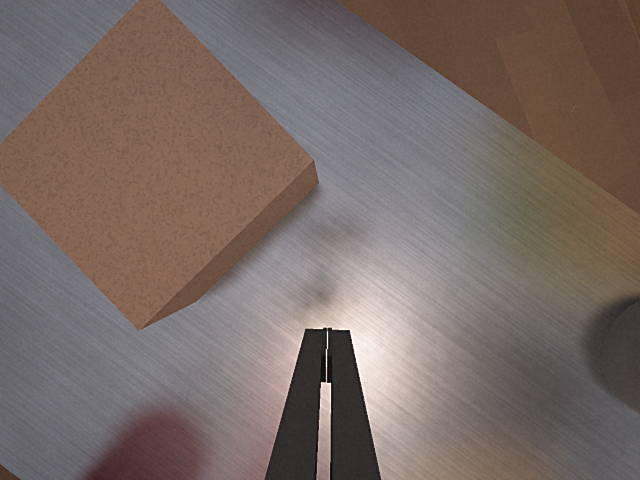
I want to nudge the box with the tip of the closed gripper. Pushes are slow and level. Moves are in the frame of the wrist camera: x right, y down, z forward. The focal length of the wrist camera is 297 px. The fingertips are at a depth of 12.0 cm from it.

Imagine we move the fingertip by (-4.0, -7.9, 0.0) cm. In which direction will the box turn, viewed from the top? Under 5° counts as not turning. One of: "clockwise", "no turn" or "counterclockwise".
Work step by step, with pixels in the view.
The push goes from (327, 339) to (227, 144).
In the view, it goes mostly up.
The center of mass is at (177, 175). Projected to the push's height, it's at (171, 172).
The push's line passes right of the center of mass.
Pushing up, right of the center of mass, turns it counterclockwise.
Answer: counterclockwise

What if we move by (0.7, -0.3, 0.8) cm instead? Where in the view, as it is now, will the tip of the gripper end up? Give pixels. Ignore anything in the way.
(342, 326)

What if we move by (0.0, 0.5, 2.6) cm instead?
(325, 333)
